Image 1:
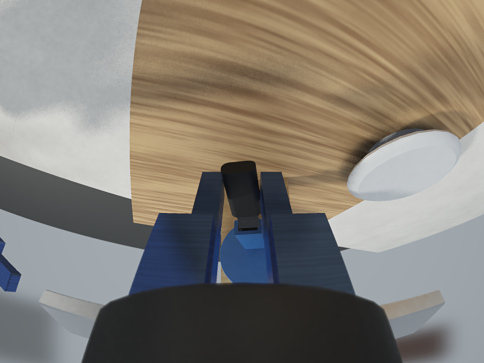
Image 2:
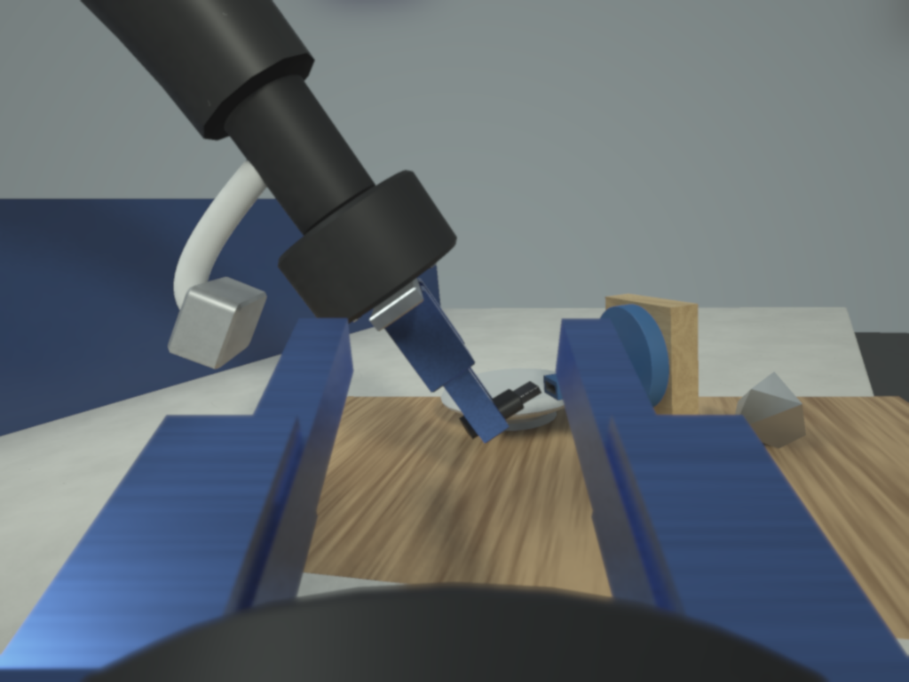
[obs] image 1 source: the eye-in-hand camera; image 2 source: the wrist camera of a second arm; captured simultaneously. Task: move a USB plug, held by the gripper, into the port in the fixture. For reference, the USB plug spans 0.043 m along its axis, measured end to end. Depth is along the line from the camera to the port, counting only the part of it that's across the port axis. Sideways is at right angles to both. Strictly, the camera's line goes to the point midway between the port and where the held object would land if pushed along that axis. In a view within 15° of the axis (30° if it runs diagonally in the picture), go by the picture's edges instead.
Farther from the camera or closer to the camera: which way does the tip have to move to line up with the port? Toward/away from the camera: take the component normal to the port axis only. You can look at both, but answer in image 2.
Closer

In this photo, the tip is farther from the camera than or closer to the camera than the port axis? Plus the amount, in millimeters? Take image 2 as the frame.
Farther, 2 mm

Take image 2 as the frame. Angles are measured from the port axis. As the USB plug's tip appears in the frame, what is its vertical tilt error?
Tip tilted up

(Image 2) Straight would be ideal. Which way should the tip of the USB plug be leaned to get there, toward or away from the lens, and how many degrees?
Away from the lens, 8°

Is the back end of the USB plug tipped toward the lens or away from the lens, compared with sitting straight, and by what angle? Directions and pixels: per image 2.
Away from the lens, 8°

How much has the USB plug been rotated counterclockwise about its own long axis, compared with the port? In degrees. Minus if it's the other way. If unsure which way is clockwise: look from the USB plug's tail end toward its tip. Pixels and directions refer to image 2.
0

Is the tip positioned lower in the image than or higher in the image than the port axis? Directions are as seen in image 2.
Higher

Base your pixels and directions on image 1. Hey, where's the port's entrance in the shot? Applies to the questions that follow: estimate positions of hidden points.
(247,226)

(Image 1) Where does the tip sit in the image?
(249,225)

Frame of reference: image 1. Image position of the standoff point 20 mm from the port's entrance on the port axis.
(242,216)

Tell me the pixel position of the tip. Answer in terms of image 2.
(536,386)

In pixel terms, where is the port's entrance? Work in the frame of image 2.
(550,387)

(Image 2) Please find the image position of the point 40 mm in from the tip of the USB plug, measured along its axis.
(471,425)

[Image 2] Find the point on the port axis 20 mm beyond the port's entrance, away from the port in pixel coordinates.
(514,393)

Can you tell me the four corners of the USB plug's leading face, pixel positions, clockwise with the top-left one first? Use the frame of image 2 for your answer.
(530,380), (538,385), (542,393), (533,387)

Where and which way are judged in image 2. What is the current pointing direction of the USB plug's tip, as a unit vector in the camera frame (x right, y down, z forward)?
[0.86, -0.49, 0.14]

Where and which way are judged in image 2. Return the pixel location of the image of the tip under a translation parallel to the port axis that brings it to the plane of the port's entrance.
(548,384)

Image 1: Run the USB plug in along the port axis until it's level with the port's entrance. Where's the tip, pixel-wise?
(251,228)

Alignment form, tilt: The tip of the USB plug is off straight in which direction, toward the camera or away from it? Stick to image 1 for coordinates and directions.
The tip is off straight by 20° toward the camera.
